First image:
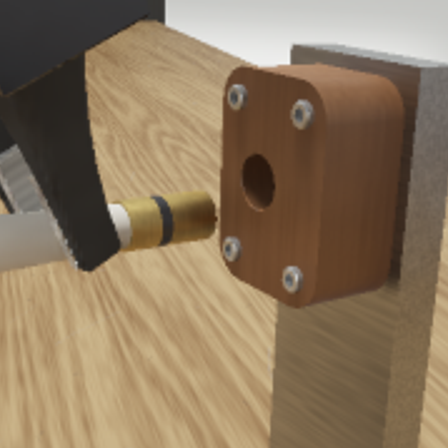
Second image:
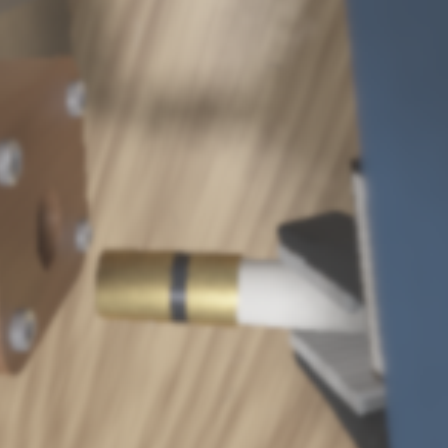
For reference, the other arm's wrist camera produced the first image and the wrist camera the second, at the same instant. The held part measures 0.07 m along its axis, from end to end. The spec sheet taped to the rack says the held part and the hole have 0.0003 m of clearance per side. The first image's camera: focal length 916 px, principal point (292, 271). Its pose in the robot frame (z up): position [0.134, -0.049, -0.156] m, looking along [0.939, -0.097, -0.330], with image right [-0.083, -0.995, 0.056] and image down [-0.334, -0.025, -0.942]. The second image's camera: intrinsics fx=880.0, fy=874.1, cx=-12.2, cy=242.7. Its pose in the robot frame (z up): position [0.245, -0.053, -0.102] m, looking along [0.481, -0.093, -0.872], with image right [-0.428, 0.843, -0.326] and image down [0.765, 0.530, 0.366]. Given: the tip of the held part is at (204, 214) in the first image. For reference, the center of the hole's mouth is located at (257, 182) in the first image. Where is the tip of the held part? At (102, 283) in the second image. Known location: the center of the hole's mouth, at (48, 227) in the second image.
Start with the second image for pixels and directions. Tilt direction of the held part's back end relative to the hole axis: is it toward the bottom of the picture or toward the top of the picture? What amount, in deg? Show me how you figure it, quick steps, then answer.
Tip at (102, 283)
20 mm back along its center line: (265, 291)
If it were straight, that would be at (265, 291)
The difference has a component of 0.0 px toward the bottom of the picture
At about 8.27 px/mm, that's 0.0 / 8.27 = 0.0 mm
Its back end leans asin(0.0 / 20) = 0° that way
Final answer: 0°

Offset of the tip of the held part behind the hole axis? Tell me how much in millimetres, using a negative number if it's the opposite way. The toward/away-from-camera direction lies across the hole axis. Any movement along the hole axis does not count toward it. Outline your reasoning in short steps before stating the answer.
The second image: tip at (102, 283), hole at (48, 227)
The first image: tip at (204, 214), hole at (257, 182)
Let g be the gap along the axis, d the offset away from the second image's camera, and s the offset downward in the second image
s ≈ 6.5 mm
In the second image it looks 7.1 mm out along the axis: 0.96 g + 0.27 d - 0.01 s = 7.1
In the first image it looks 4.7 mm across the axis (down is positive): 0.77 d - 0.64 s = 4.7
Solving: g = 4.2 mm, d = 11.5 mm
Final answer: 11.5

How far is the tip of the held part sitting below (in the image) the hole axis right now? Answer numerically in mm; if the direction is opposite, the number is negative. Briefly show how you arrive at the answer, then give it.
Tip at (102, 283), hole at (48, 227)
Gap along the axis ≈ 4.1 mm
Pushed straight in, it lands at (70, 281)
Its miss has a component of 52.7 px toward the bottom of the picture
Scale that way ≈ 8.06 px/mm
Offset = 52.7 / 8.06 = 6.5 mm
Final answer: 6.5

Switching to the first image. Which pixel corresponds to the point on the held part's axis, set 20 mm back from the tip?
(104, 228)

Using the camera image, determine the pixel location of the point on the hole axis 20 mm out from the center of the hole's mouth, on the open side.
(156, 194)

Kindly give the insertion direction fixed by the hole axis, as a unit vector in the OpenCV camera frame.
[0.79, -0.16, 0.59]

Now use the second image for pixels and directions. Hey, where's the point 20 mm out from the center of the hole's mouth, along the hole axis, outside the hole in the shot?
(224, 233)

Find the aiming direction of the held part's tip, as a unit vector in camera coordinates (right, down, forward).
[-0.94, -0.04, 0.34]

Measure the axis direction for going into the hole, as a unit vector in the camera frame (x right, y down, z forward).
[-0.94, -0.04, 0.34]

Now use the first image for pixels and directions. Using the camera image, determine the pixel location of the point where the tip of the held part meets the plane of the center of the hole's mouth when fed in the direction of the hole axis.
(223, 211)
